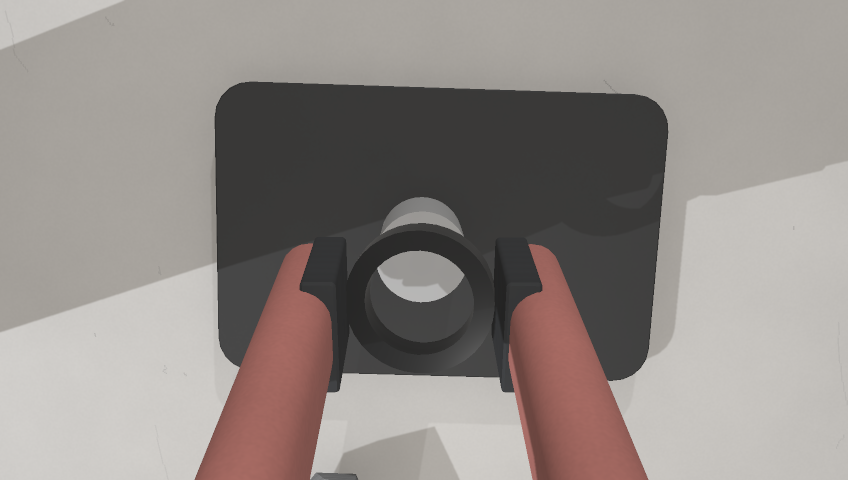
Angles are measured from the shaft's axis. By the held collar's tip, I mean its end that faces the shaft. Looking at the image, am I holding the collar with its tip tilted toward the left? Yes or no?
No
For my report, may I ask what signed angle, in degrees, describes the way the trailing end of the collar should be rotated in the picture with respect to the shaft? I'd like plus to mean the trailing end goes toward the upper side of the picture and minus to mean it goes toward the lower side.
+4°
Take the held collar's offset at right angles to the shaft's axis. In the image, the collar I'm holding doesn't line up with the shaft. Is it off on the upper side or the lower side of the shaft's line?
lower
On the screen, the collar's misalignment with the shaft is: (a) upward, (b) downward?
(b) downward
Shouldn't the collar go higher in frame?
Yes
